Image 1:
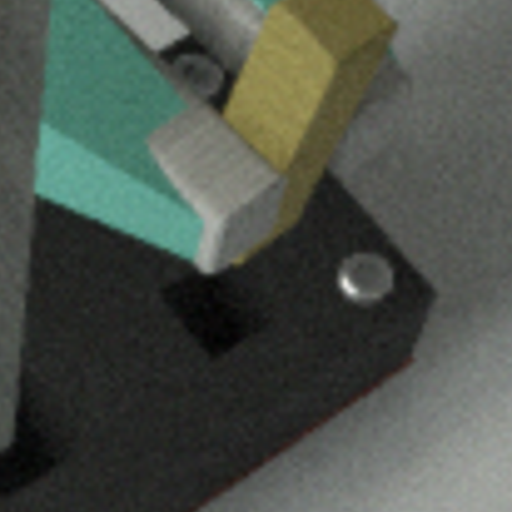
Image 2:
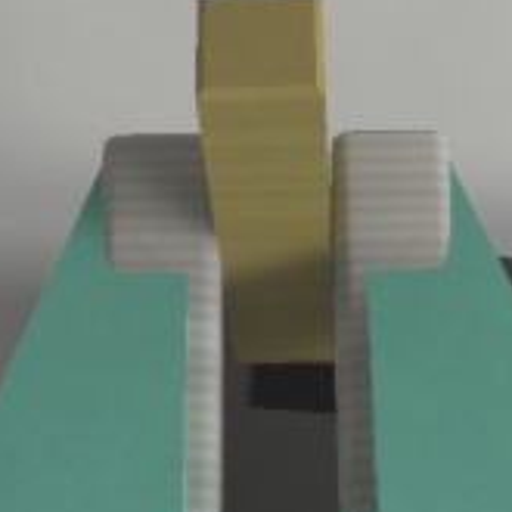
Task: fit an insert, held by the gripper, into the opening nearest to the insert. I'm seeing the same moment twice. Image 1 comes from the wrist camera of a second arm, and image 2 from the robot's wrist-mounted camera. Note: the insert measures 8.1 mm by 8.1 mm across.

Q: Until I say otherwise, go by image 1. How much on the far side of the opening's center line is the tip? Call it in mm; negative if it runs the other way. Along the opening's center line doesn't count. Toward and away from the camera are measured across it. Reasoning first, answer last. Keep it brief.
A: Image 1: tip at (237, 217), opening at (221, 303)
Image 2: tip at (285, 320), opening at (298, 362)
Let g be the gap along the axis, d the offset away from image 1's camera, and s the offset to the right in image 1
s ≈ -0.8 mm
In image 1 it looks 8.5 mm out along the axis: 0.49 g + 0.87 d = 8.5
In image 2 it looks 3.4 mm out along the axis: 0.36 g - 0.52 d + 0.77 s = 3.4
Solving: g = 13.9 mm, d = 1.9 mm
So: 1.9
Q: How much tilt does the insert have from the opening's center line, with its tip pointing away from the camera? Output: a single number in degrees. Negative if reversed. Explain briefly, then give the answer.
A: Tip at (237, 217)
30 mm back along its center line: (313, 61)
If it were straight, that would be at (286, 47)
The difference has a component of 5.5 px closer to the camera
At about 9.23 px/mm, that's 5.5 / 9.23 = 0.6 mm
Its back end leans asin(0.6 / 30) = 1° that way, so its tip points farther from the camera
So: 1
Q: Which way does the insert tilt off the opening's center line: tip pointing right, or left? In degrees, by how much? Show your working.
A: Tip at (237, 217)
30 mm back along its center line: (313, 61)
If it were straight, that would be at (286, 47)
The difference has a component of 30.1 px right
At about 11.29 px/mm, that's 30.1 / 11.29 = 2.7 mm
Its back end leans asin(2.7 / 30) = 5° that way, so its tip points left
So: Left, 5°
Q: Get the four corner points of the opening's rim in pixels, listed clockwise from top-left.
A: (157, 293), (229, 248), (284, 313), (212, 360)
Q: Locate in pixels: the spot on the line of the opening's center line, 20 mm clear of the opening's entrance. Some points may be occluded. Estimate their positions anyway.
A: (250, 203)
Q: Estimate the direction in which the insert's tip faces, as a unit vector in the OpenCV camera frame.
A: [-0.34, 0.55, 0.76]
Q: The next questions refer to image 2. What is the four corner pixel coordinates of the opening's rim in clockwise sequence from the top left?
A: (251, 311), (352, 318), (346, 414), (242, 407)
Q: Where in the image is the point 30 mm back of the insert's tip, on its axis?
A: (266, 115)
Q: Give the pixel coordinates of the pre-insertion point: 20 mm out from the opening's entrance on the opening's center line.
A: (297, 271)
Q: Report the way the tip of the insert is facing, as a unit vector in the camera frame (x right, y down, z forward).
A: [0.04, 0.52, 0.85]
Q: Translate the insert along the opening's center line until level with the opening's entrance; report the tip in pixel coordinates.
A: (286, 380)
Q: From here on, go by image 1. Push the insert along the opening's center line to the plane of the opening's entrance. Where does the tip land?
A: (217, 286)
